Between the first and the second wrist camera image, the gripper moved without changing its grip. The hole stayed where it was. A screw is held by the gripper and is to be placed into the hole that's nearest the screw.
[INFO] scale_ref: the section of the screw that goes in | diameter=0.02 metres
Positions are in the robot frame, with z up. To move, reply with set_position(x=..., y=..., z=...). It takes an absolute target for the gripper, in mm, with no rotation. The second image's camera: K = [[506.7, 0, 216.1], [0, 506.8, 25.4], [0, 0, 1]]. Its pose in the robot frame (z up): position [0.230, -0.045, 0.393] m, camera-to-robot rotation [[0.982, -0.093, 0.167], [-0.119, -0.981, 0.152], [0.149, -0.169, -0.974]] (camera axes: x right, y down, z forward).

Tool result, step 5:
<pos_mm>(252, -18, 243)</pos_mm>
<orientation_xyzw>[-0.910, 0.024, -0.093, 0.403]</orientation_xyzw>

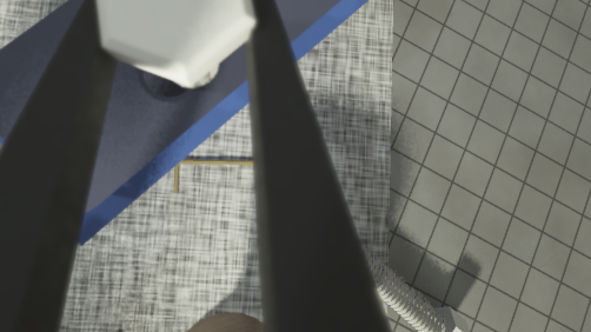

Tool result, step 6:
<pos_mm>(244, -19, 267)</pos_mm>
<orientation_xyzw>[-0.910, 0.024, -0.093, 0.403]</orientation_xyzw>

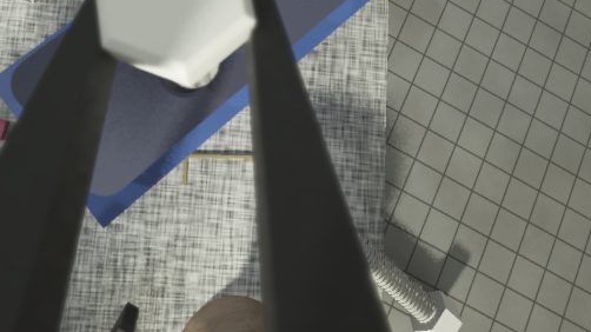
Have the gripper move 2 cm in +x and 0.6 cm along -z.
set_position(x=264, y=-19, z=261)

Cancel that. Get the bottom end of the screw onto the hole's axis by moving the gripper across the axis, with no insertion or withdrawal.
set_position(x=244, y=-19, z=267)
